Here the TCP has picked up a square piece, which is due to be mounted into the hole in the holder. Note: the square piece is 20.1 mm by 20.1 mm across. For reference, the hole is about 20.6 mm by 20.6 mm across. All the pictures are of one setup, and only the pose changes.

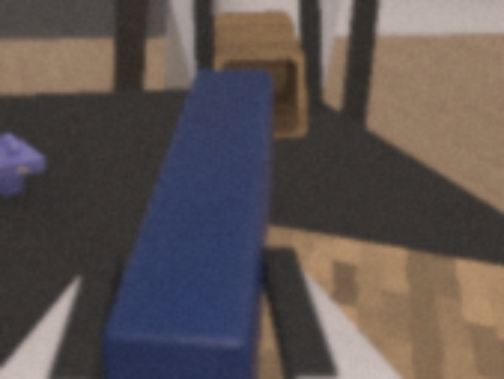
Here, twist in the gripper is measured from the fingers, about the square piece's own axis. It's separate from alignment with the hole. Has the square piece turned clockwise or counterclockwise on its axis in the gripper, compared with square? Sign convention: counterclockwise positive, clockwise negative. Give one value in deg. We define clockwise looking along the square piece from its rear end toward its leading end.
0.8

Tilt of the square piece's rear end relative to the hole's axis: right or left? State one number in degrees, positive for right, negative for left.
-5.3

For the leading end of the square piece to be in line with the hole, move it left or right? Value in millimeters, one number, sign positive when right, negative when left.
7

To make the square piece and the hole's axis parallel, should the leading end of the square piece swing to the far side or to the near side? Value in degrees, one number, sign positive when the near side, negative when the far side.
-6.5

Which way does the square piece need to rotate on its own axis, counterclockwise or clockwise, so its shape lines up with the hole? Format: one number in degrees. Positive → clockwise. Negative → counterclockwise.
0.0
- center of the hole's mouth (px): x=260, y=96

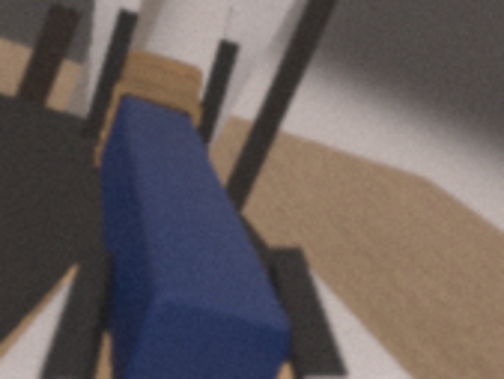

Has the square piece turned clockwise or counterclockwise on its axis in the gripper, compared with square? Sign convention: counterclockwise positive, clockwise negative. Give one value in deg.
-23.1

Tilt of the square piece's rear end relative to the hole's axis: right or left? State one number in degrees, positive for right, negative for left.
7.8

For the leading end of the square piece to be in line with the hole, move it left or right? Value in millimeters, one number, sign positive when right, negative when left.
0

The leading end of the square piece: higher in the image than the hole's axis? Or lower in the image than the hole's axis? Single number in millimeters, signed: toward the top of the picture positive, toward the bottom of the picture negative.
0

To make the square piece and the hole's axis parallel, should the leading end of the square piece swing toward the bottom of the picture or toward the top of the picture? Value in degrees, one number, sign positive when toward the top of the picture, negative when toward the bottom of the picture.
-3.5

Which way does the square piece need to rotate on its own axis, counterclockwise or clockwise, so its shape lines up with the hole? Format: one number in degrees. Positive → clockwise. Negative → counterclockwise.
-3.4
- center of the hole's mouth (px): x=146, y=137

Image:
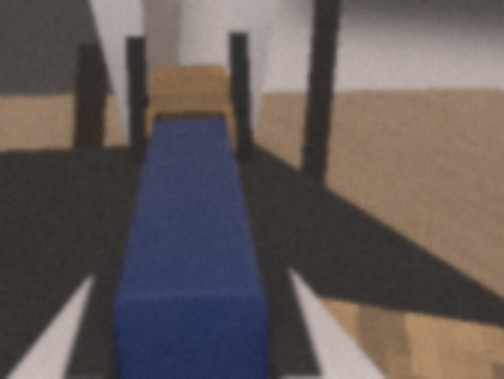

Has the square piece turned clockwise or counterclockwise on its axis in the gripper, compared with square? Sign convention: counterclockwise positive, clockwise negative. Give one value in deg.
0.0

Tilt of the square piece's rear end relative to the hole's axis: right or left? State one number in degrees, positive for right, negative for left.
0.0

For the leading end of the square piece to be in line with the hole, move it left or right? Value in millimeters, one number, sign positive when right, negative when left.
0

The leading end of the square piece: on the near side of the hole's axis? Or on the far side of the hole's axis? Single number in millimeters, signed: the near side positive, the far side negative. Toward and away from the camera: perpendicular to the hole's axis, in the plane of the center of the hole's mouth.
0

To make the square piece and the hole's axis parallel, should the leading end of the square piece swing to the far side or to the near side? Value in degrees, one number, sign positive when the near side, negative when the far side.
0.0

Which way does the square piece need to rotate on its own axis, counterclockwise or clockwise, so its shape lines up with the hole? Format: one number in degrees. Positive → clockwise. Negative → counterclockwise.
0.0
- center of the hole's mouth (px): x=190, y=147
